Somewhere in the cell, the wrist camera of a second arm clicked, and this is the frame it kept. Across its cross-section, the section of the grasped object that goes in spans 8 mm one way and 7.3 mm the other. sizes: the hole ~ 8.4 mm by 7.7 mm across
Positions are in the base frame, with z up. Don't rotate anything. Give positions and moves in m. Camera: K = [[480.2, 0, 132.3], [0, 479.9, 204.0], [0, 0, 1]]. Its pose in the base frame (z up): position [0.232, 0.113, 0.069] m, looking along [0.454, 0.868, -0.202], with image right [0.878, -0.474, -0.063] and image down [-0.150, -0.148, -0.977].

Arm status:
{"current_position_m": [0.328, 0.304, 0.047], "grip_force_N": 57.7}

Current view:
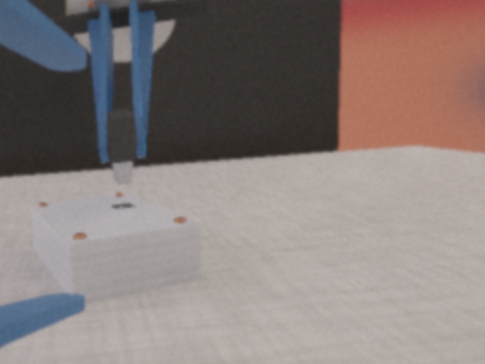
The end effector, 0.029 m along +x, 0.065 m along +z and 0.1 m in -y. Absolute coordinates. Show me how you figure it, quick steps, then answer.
Now at [0.328, 0.304, 0.047]
Move by [0.029, -0.100, 0.065]
x: 0.328 + 0.029 = 0.357
y: 0.304 - 0.100 = 0.204
z: 0.047 + 0.065 = 0.112
So: [0.357, 0.204, 0.112]
